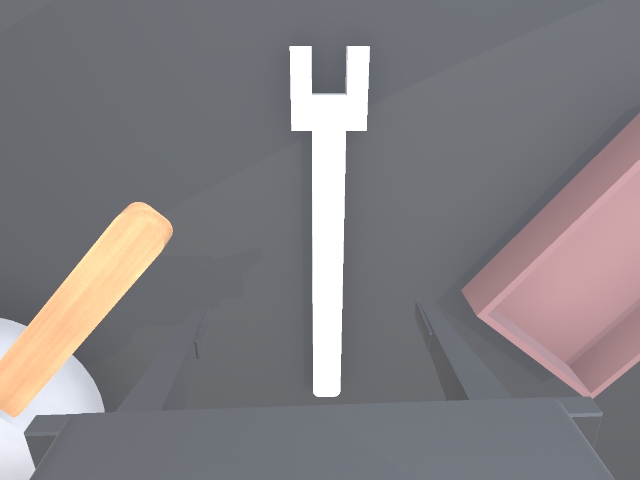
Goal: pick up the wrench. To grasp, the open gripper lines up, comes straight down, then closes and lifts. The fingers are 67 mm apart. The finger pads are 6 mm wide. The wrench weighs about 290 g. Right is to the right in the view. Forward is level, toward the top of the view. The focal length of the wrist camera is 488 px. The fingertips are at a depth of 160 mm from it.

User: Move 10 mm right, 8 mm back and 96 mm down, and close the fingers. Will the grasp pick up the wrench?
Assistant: No
